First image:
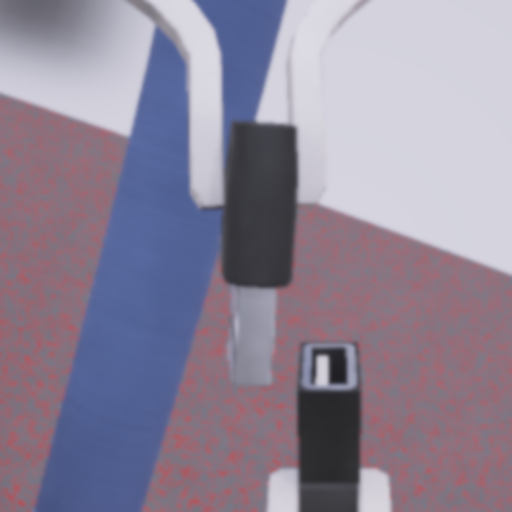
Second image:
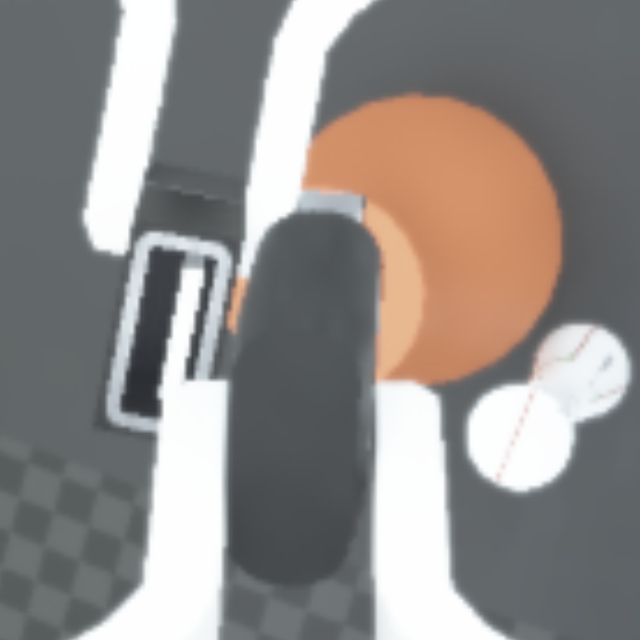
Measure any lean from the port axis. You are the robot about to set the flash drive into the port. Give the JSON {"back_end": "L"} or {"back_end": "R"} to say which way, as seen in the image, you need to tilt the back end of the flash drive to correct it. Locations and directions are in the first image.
{"back_end": "L"}
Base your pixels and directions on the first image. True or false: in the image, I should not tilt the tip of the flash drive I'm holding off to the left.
True
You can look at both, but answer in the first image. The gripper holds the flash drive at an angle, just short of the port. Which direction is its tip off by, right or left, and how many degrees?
Left, 4 degrees
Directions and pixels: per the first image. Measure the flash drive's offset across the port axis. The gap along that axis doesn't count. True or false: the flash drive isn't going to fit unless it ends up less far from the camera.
False
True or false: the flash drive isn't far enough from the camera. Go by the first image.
True
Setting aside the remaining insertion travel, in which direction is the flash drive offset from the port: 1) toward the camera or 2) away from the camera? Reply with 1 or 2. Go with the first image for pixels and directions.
1
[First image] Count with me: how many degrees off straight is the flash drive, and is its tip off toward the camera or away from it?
8 degrees, toward the camera.
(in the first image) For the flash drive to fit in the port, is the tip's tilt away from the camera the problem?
No
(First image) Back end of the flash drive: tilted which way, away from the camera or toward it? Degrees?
Away from the camera, 8°
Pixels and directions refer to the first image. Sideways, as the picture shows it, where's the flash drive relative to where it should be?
Too far left
